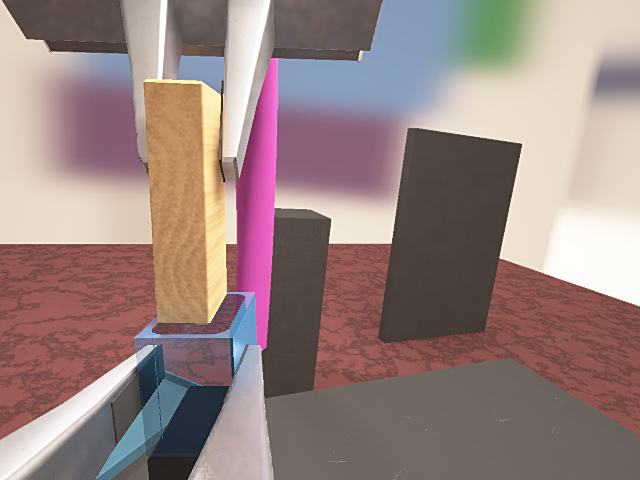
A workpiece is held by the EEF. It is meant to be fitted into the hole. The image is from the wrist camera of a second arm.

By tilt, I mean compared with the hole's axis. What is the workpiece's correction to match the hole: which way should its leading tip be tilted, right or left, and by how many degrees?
Right, 1.8 degrees

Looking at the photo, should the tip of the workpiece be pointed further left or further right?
It should be pointed further right.

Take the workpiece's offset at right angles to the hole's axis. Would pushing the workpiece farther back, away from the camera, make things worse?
Yes

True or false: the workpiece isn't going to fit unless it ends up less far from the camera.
True

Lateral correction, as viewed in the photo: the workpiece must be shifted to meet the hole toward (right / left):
Right

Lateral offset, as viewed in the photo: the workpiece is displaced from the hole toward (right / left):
Left

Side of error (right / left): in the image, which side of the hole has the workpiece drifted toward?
Left

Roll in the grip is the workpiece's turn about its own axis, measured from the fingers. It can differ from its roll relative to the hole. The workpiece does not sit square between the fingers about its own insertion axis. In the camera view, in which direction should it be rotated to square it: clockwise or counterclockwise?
Counterclockwise

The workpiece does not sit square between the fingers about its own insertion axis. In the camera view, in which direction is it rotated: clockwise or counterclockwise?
Clockwise

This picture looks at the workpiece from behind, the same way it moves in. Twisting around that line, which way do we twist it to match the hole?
Clockwise.

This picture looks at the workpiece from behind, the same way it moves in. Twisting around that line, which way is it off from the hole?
Counterclockwise.

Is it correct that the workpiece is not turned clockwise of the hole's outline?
Yes
